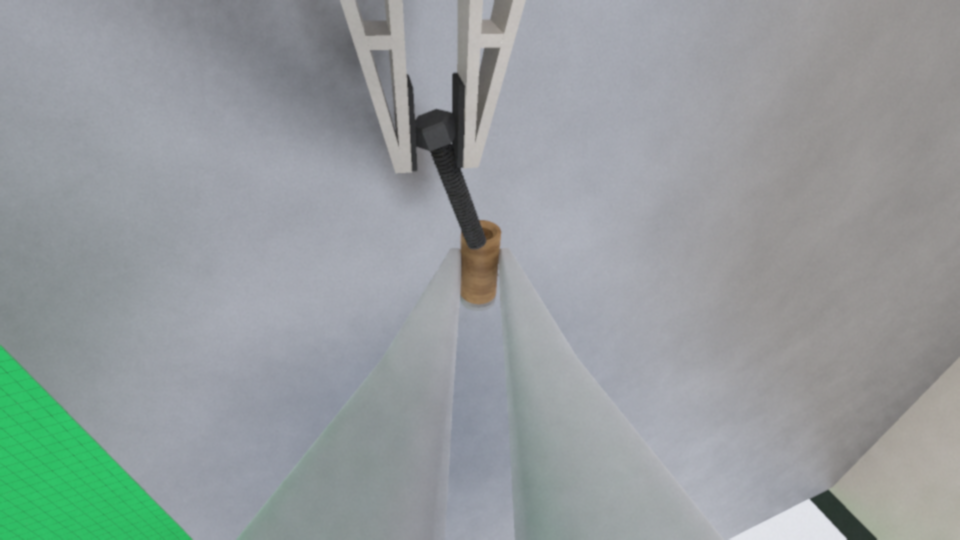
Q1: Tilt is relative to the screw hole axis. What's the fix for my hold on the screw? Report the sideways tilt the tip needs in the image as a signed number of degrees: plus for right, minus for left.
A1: -18°

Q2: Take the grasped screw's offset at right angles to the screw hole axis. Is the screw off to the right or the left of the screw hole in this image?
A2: The left

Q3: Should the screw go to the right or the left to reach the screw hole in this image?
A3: The right

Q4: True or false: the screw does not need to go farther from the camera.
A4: False

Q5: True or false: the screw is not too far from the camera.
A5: True

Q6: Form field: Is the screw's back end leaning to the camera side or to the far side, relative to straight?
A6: The back end leans 5° to the camera side.
